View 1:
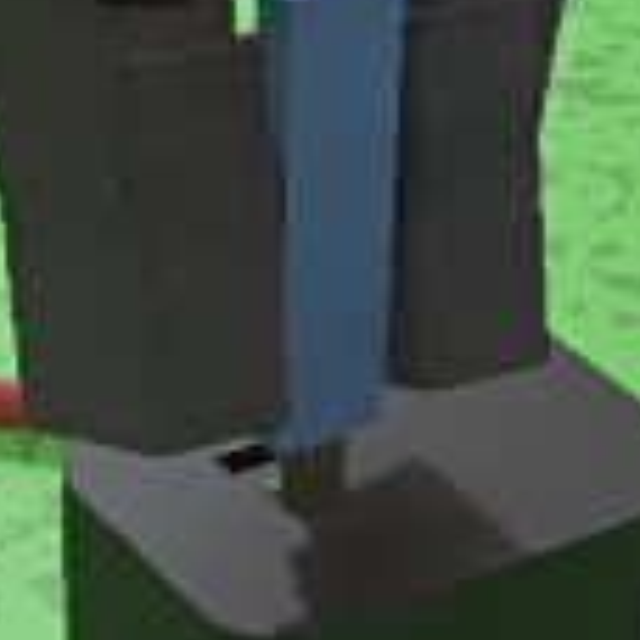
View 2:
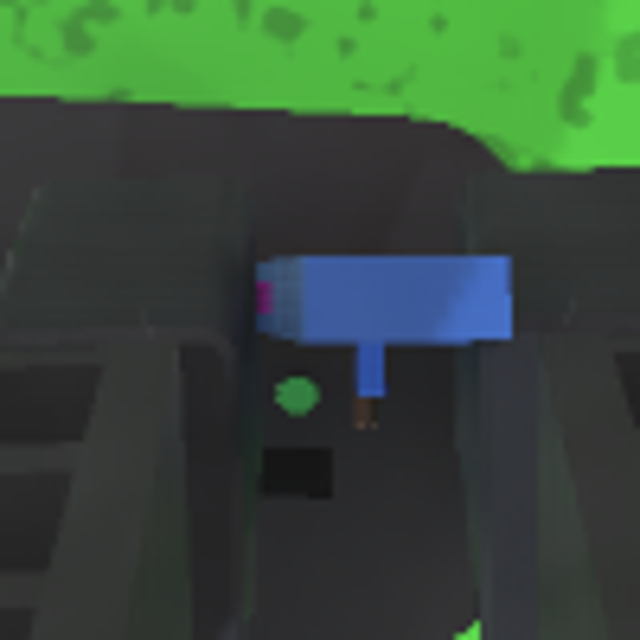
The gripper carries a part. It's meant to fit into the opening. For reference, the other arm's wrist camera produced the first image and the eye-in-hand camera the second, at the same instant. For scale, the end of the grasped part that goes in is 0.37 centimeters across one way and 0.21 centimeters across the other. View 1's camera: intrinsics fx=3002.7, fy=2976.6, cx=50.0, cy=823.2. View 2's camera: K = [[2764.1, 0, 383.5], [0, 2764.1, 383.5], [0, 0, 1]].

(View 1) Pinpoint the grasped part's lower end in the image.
(311, 507)

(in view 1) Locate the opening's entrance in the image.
(248, 458)

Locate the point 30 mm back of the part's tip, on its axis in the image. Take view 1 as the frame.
(327, 81)

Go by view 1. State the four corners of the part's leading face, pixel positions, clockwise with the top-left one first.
(279, 508), (324, 492), (343, 505), (299, 522)

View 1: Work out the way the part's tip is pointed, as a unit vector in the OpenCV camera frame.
[0.02, 0.79, 0.61]

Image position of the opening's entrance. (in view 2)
(294, 472)

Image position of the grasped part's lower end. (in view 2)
(322, 295)

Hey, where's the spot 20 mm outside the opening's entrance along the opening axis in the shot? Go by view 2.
(342, 482)

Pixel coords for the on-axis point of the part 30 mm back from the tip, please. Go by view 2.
(388, 298)

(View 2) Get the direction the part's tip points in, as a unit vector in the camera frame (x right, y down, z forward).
[-0.11, -0.03, 0.99]

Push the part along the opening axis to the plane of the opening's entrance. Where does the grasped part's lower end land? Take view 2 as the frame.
(318, 297)

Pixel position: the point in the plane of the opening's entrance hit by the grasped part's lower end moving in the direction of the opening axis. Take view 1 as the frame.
(311, 529)

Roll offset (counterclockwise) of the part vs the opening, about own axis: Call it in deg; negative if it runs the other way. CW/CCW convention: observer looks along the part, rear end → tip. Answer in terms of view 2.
+3.3

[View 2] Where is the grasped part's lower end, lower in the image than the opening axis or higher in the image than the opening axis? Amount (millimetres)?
higher, 9.4 mm

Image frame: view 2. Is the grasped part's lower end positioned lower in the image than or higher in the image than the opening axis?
higher

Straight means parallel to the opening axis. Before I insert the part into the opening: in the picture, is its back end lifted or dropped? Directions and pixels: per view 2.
Dropped

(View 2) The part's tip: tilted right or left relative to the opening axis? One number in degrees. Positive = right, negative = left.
+1.7

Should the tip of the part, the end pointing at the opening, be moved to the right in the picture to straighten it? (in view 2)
No

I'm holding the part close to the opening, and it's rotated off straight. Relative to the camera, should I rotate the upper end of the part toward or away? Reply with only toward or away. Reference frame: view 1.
toward
